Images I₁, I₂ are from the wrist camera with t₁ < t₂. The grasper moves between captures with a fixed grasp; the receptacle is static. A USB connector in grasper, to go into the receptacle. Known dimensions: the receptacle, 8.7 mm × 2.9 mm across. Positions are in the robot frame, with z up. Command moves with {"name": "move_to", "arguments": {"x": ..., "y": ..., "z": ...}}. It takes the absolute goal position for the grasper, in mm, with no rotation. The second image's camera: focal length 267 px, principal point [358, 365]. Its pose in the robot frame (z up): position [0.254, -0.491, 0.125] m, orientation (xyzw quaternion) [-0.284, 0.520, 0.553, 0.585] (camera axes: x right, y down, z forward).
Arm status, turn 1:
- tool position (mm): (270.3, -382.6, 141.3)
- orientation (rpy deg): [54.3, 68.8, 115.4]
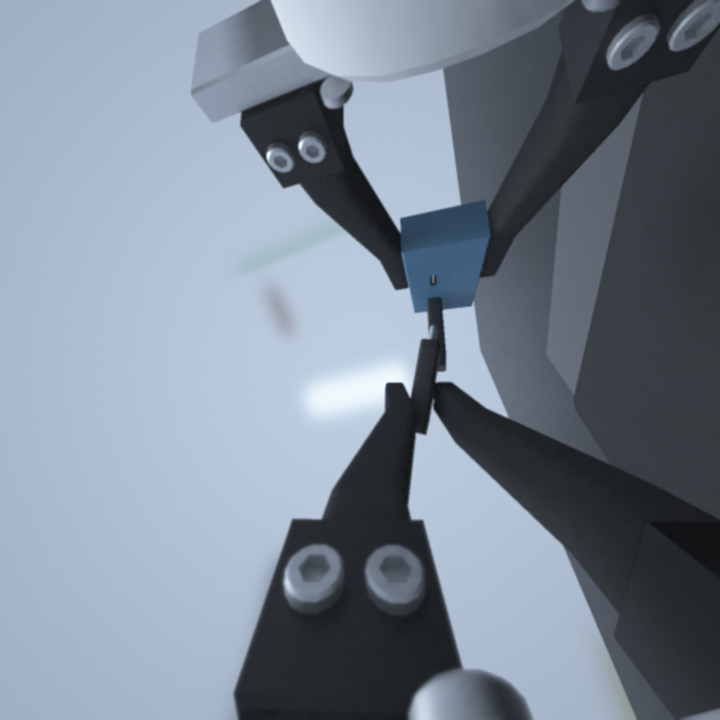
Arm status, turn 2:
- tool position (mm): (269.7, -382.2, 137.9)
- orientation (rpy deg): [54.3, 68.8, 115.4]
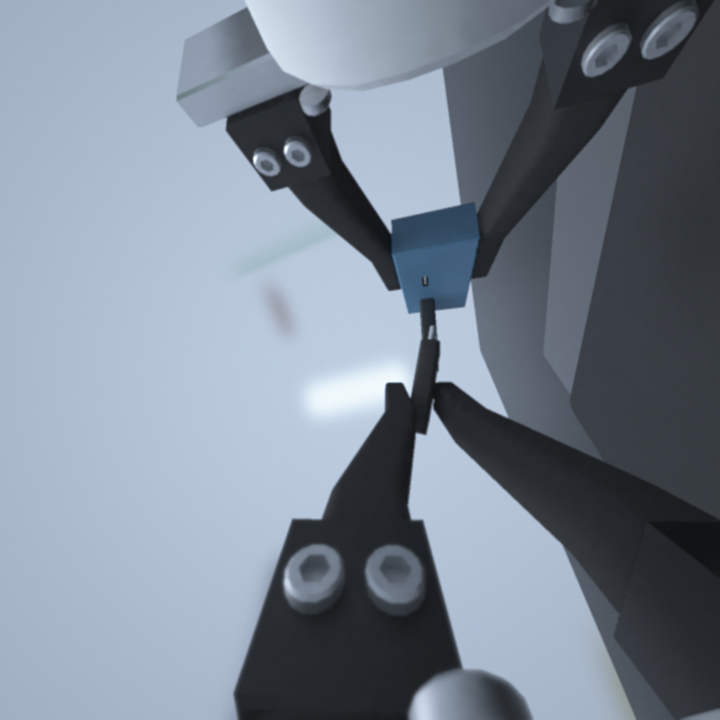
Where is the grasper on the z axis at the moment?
137.9 mm
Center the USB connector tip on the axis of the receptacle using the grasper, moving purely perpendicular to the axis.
{"name": "move_to", "arguments": {"x": 270.1, "y": -378.7, "z": 140.3}}
